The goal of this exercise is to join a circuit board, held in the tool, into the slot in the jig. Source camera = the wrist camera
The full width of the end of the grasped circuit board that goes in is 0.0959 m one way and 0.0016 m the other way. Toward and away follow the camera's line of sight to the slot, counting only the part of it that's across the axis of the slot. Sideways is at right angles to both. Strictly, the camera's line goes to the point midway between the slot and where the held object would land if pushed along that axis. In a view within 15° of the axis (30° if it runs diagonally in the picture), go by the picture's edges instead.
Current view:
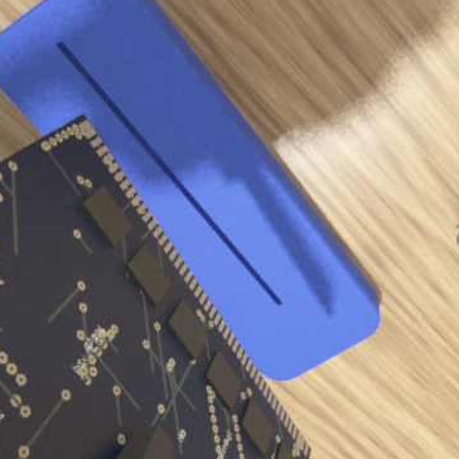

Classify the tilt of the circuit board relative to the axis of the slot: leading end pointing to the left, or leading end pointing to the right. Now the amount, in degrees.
right, 5 degrees

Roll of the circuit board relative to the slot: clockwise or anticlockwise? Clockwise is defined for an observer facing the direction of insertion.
clockwise

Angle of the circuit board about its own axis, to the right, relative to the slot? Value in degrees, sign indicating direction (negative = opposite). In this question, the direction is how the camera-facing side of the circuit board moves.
6

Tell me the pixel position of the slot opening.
(180, 186)

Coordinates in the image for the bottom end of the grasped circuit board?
(207, 301)

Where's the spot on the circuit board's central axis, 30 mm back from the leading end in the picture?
(158, 392)

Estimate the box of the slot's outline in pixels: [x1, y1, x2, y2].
[61, 47, 279, 301]

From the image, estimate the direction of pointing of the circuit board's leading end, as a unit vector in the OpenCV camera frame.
[0.06, -0.40, 0.92]

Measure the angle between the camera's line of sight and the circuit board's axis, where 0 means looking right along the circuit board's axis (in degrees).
38 degrees

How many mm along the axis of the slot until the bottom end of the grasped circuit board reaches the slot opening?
45 mm

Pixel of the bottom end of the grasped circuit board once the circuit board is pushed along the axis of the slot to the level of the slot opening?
(238, 215)

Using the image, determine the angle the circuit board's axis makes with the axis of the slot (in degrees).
6 degrees
